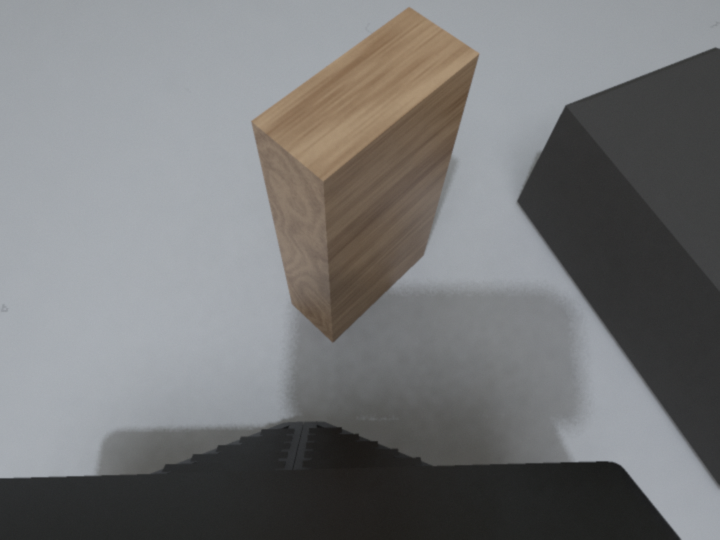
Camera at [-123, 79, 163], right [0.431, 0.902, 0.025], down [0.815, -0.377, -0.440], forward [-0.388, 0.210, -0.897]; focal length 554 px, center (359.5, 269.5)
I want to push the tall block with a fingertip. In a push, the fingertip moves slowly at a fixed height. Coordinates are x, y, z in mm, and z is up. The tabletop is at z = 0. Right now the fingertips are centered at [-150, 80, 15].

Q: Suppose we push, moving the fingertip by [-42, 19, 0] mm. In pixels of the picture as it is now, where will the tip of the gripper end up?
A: [309, 275]

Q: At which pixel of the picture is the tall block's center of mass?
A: [363, 208]

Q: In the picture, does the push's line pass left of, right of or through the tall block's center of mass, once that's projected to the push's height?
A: Left of it

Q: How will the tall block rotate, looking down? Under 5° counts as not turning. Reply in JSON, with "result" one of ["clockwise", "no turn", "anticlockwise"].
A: {"result": "clockwise"}

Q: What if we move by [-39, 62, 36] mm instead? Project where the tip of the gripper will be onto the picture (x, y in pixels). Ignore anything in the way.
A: [460, 159]

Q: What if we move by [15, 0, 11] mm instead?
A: [326, 486]

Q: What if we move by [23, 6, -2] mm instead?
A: [362, 511]
